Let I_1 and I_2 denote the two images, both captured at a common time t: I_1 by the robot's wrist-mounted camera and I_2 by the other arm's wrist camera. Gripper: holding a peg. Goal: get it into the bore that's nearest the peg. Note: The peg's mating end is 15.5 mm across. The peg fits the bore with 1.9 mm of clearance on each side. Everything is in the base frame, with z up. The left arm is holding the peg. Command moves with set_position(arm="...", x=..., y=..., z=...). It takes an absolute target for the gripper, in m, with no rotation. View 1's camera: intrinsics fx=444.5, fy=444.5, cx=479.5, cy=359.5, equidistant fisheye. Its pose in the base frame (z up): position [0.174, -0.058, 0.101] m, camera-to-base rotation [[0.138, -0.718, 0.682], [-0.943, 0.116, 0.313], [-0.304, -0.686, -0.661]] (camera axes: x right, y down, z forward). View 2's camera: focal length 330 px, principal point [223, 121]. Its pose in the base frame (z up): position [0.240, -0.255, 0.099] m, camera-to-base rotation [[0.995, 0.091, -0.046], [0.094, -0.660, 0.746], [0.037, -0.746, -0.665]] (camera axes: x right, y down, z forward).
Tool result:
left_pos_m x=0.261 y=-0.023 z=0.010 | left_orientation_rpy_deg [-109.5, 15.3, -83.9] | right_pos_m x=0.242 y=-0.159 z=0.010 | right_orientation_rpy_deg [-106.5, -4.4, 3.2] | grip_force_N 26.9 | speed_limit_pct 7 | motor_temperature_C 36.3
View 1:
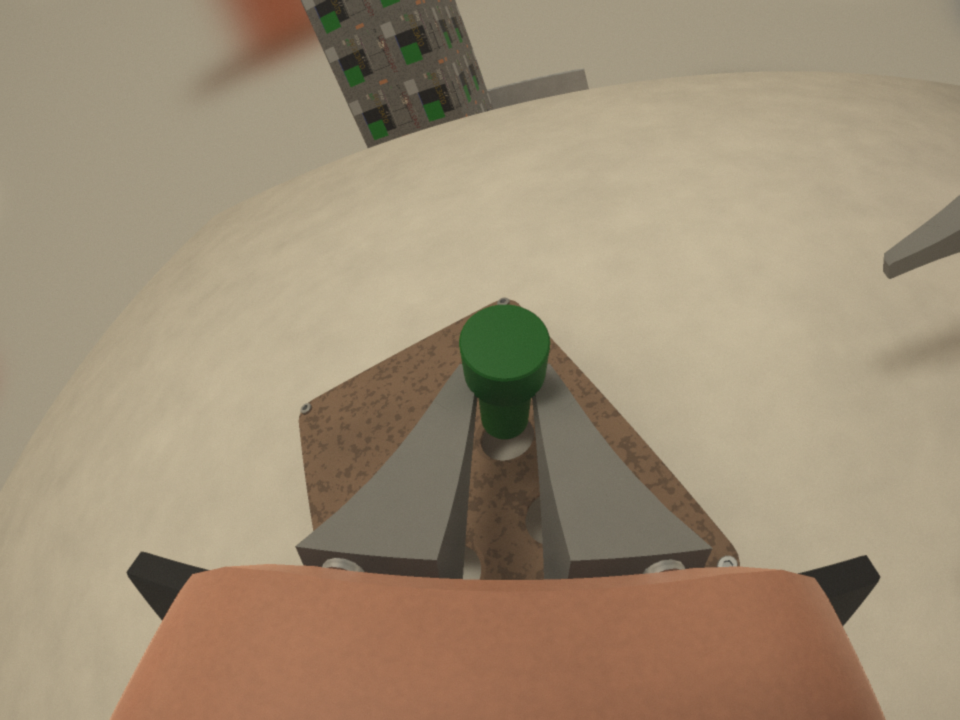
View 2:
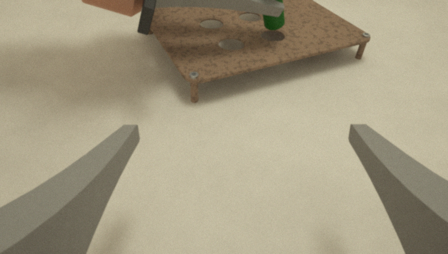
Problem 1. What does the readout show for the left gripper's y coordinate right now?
-0.023
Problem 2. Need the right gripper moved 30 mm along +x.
set_position(arm="right", x=0.272, y=-0.159, z=0.010)
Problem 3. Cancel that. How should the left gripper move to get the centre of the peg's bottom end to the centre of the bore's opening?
set_position(arm="left", x=0.261, y=-0.021, z=0.001)
